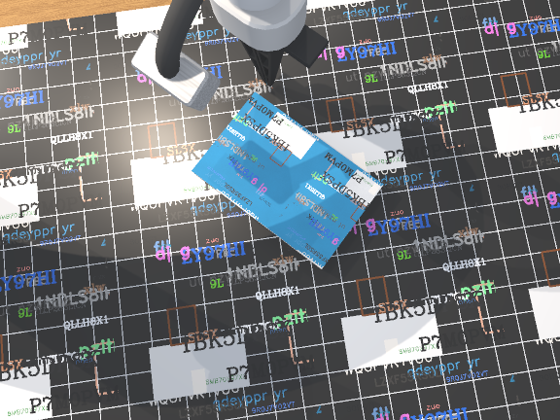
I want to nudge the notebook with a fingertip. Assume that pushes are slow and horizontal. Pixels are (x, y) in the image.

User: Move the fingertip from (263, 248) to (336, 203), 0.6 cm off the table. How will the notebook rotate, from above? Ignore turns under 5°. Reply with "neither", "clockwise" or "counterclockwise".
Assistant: counterclockwise
